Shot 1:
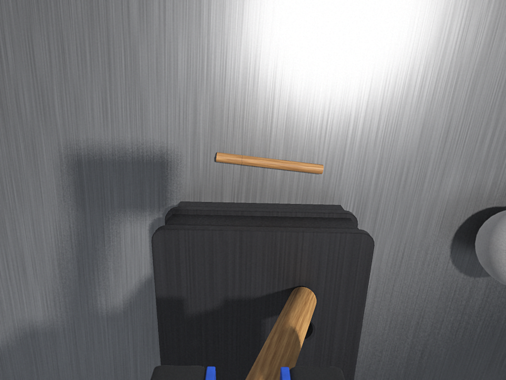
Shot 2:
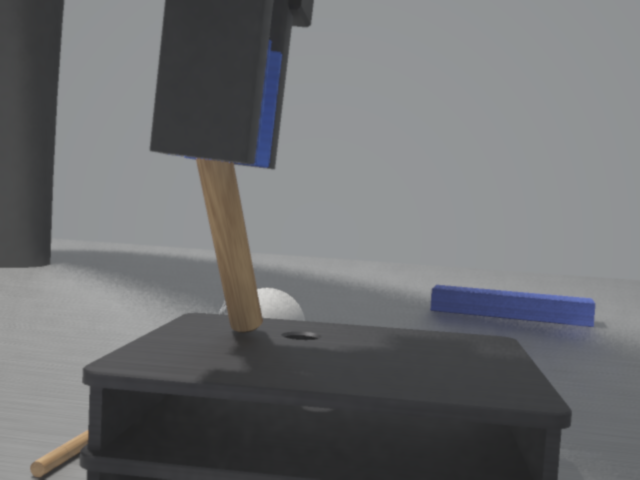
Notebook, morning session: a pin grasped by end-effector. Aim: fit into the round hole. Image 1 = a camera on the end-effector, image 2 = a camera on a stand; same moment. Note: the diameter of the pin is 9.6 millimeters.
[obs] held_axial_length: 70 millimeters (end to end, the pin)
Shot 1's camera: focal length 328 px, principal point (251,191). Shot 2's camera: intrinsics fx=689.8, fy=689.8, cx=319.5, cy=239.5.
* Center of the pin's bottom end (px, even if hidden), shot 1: (303,298)
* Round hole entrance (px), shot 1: (300,331)
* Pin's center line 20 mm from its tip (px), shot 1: (291,326)
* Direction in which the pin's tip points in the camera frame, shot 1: [0.34, -0.14, 0.93]
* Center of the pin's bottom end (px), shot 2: (247,326)
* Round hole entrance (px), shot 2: (301,335)
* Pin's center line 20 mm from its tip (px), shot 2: (235,264)
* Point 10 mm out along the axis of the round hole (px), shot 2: (303,301)
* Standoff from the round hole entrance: 1.5 mm
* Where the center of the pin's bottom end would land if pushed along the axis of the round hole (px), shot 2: (247,331)
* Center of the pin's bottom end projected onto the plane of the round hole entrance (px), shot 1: (303,295)
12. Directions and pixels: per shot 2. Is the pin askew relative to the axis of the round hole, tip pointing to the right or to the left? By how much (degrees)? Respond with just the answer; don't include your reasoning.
Right, 11°
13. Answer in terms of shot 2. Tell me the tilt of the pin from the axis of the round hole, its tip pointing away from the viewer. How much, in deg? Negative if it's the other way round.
19
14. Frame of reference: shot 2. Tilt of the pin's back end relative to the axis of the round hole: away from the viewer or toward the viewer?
Toward
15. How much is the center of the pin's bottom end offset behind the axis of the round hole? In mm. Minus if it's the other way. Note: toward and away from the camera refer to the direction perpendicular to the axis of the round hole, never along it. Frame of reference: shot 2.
2.9
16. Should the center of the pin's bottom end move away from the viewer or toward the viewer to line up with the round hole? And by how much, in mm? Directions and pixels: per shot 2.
Toward, 2.9 mm
